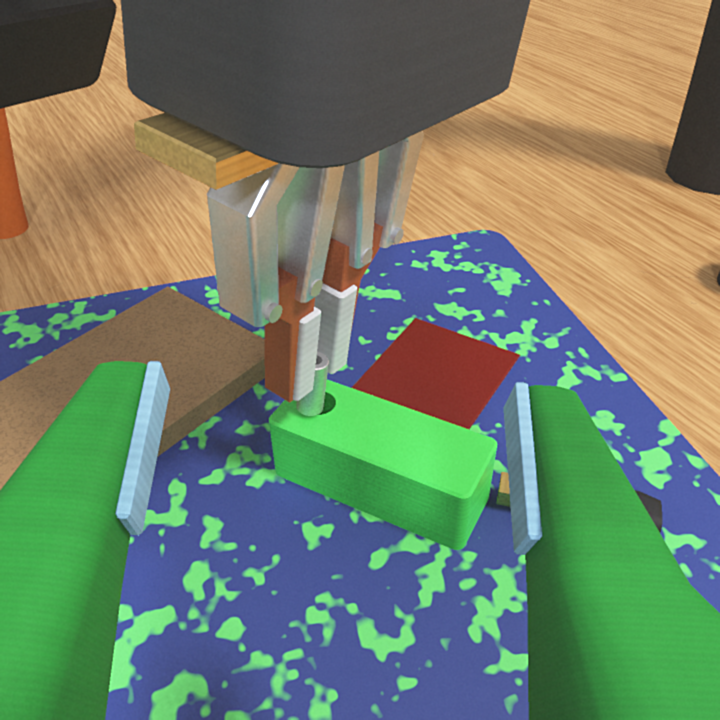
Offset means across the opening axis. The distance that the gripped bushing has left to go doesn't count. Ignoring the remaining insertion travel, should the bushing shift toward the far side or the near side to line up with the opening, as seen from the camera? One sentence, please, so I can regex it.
It should shift toward the far side.
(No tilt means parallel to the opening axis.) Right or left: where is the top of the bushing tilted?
right
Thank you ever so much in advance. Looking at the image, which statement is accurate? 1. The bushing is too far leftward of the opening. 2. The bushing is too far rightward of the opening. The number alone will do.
1
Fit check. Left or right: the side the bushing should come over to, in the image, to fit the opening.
Right
